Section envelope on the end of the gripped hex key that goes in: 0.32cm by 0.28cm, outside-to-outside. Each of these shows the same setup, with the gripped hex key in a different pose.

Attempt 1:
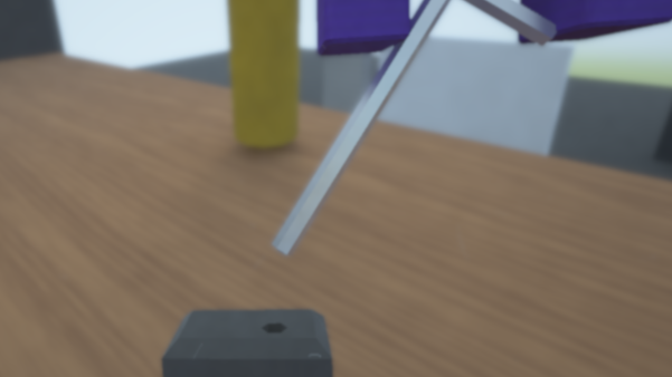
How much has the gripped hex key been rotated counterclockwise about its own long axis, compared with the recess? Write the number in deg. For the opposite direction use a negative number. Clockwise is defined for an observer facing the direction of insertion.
0

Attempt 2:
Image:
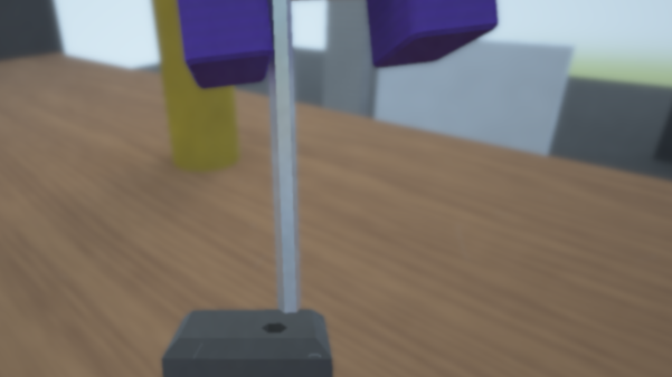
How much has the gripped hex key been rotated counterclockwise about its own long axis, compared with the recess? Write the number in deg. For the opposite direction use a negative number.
+6

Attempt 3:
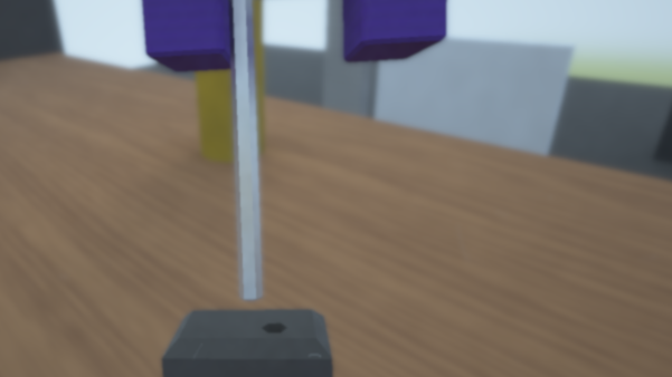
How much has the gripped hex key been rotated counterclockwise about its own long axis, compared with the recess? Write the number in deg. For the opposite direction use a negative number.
0

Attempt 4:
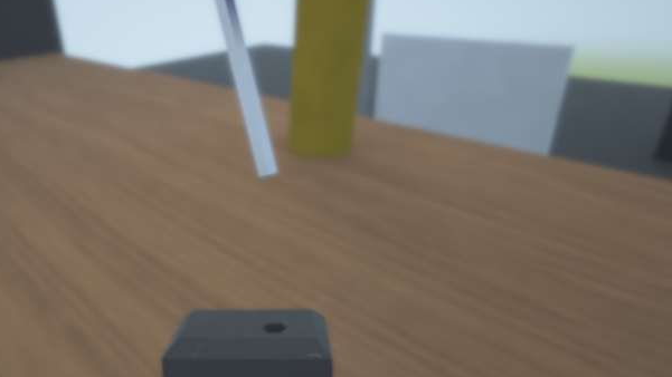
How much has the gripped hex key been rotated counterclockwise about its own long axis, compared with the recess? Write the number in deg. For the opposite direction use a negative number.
-23

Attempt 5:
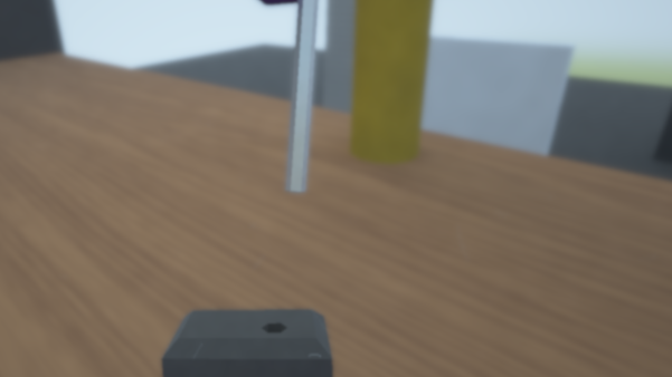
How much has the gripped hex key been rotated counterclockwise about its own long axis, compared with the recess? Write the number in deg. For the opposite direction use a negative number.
+1
